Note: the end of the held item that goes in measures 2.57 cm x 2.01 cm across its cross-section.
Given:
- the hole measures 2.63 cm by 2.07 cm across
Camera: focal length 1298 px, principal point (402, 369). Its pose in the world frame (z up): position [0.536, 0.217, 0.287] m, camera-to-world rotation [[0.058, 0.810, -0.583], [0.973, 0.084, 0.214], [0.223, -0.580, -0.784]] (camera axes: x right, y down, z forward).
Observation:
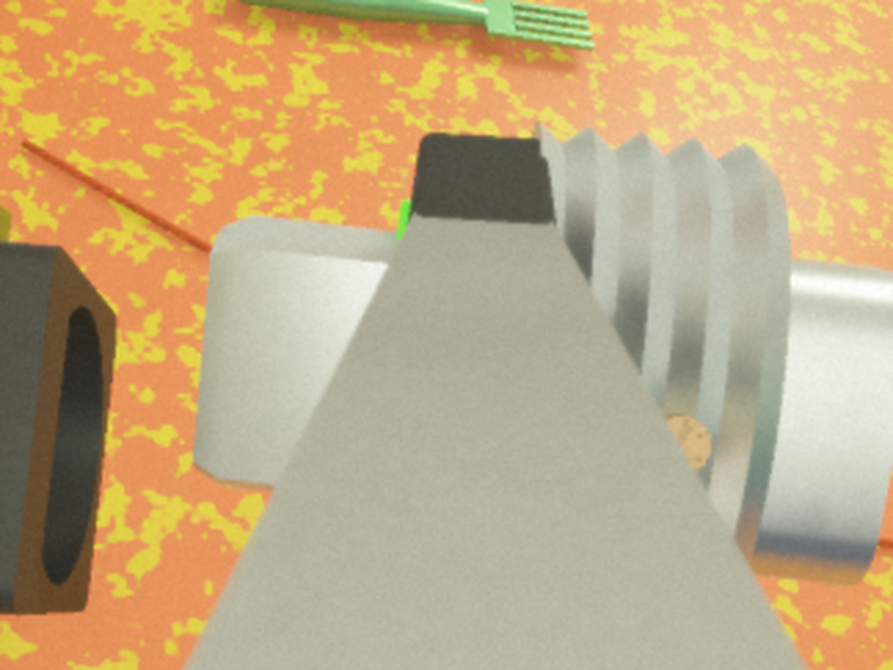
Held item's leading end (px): (213, 347)
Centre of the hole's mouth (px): (73, 444)
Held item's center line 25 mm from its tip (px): (477, 378)
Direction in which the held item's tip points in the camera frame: [-0.99, -0.12, 0.01]
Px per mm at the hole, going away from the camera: 2.4
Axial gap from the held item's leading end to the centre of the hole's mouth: 12 mm
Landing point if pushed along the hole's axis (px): (81, 337)
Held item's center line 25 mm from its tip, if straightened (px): (477, 367)
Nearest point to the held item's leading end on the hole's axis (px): (205, 454)
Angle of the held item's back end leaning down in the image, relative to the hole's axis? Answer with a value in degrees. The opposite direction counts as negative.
2
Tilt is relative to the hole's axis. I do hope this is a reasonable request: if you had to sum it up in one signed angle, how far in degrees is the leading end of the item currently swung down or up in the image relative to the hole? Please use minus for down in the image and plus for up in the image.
+2°
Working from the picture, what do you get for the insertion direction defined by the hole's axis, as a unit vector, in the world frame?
[-0.10, -0.98, -0.15]
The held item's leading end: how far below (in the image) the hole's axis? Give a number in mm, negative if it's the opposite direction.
-10
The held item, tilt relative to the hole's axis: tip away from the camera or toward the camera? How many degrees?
2° away
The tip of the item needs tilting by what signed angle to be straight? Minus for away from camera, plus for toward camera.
+2°
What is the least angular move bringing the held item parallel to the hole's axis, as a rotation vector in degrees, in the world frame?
[0, 0, 3]
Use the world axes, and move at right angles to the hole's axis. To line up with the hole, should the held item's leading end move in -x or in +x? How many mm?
8 mm +x
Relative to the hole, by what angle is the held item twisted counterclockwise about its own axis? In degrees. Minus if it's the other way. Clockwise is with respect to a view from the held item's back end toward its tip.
21
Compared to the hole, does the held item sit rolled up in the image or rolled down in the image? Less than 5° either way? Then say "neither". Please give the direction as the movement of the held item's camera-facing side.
Down
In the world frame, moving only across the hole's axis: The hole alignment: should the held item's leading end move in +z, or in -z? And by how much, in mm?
6 mm -z
